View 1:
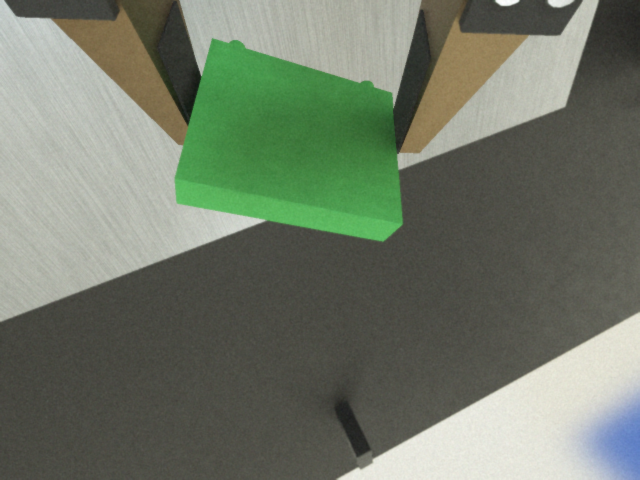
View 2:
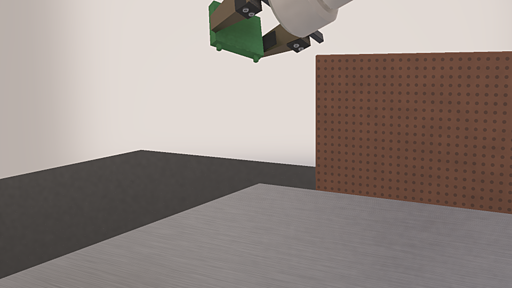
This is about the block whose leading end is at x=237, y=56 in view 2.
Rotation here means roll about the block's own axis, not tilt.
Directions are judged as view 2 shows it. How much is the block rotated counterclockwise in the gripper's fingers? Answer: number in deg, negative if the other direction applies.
17

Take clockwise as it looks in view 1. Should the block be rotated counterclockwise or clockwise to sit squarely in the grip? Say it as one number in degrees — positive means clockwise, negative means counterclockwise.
-17

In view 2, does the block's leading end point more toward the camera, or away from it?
Toward

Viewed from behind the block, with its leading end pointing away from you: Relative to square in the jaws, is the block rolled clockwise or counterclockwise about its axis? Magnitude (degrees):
Clockwise, 17°
